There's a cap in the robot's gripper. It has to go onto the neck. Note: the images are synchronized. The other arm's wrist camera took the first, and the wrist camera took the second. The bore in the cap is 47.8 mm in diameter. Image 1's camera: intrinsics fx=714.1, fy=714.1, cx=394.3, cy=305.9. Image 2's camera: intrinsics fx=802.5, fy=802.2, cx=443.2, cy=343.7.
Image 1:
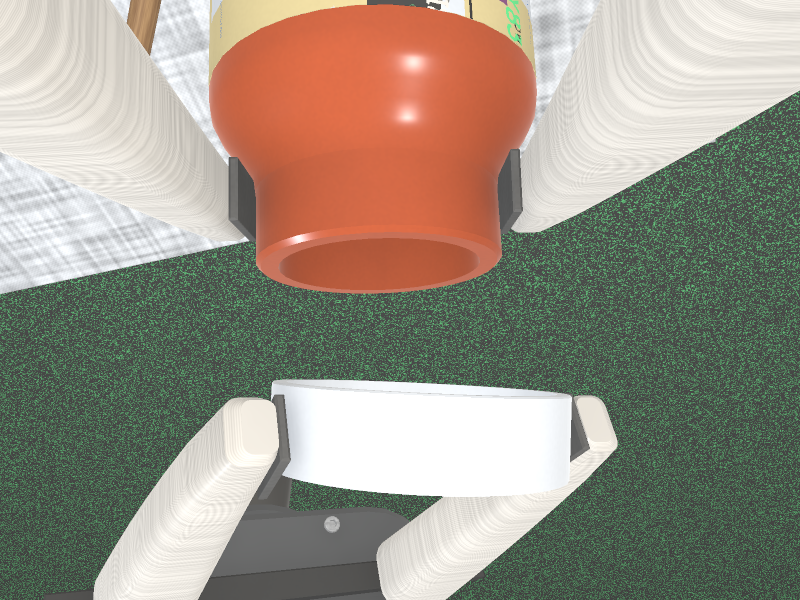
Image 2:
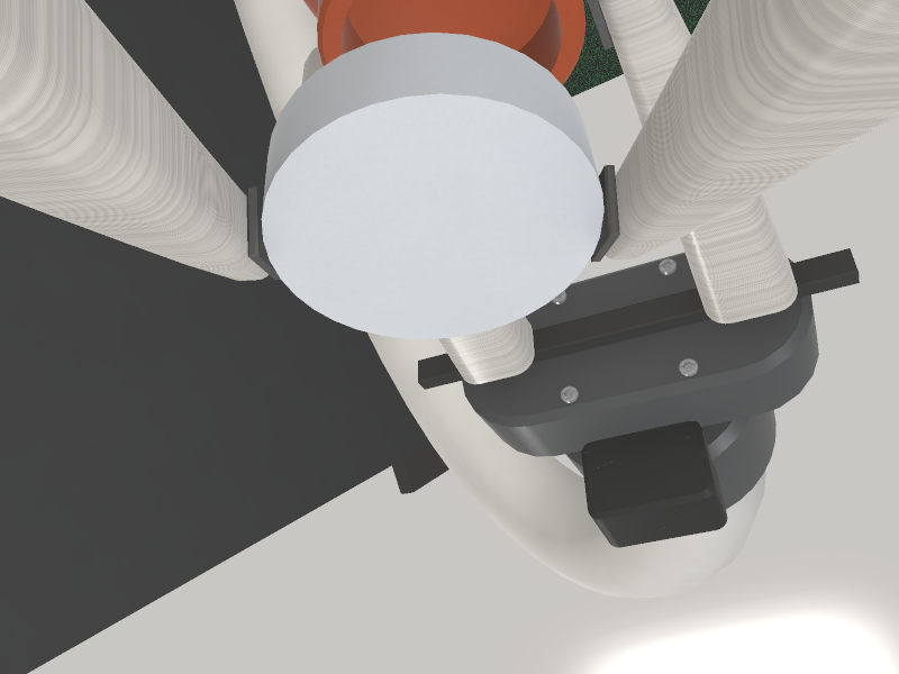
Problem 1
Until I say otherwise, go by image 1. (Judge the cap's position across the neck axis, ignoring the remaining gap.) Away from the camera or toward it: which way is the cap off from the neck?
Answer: toward

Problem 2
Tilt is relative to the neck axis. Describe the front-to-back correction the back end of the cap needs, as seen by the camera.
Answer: Leaning toward the camera

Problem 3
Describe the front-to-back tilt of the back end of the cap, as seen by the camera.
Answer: Leaning away from the camera

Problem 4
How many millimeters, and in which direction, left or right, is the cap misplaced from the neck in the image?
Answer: 7 mm, right

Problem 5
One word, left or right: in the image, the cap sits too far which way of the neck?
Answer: right

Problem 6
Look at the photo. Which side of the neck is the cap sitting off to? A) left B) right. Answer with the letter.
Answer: B

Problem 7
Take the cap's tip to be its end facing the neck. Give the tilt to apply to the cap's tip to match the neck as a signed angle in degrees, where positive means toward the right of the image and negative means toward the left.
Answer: -5°

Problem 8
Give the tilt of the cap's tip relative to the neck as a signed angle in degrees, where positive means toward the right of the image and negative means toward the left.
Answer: +5°

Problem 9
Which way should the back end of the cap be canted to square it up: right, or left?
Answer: It should be canted right.
